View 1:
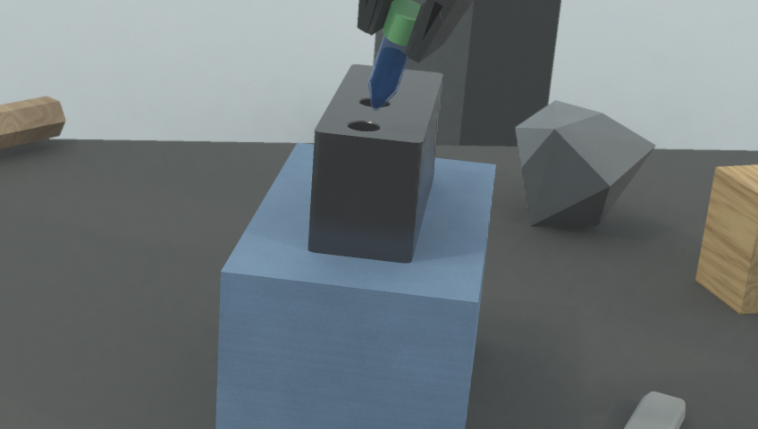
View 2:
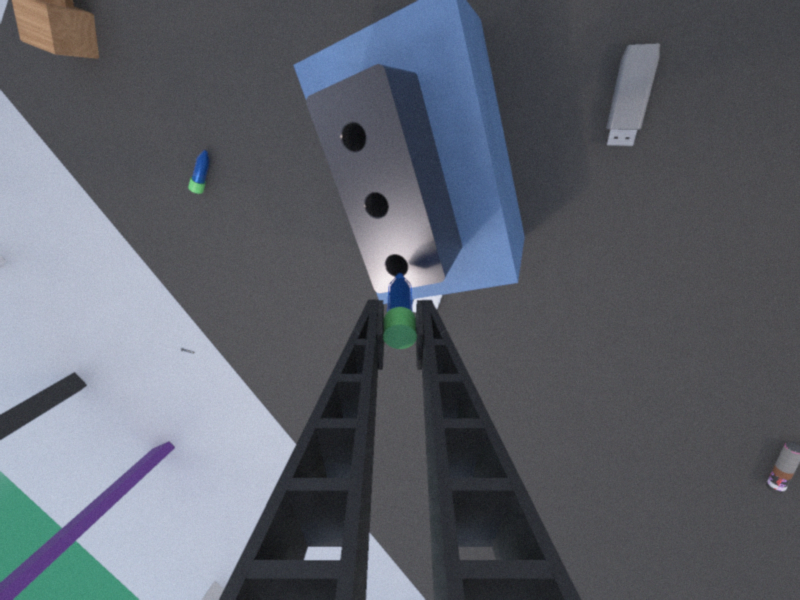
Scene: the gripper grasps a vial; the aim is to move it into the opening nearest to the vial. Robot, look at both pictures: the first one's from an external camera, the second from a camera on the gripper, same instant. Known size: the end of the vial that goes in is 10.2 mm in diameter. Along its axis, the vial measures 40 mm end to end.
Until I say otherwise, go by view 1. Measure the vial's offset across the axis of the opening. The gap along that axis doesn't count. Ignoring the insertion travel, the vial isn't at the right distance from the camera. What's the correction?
Move it farther from the camera.

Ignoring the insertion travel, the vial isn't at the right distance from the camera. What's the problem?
It's too close to the camera.

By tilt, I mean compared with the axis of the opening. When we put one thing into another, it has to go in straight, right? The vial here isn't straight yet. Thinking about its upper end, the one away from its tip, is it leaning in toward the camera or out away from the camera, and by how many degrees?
In toward the camera, 17 degrees.

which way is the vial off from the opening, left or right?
right

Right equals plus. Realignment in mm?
-3.3 mm

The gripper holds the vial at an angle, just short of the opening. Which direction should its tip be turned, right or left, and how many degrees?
Right, 12 degrees

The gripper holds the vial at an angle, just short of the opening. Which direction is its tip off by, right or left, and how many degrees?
Left, 12 degrees

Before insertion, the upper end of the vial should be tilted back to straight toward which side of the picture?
Left
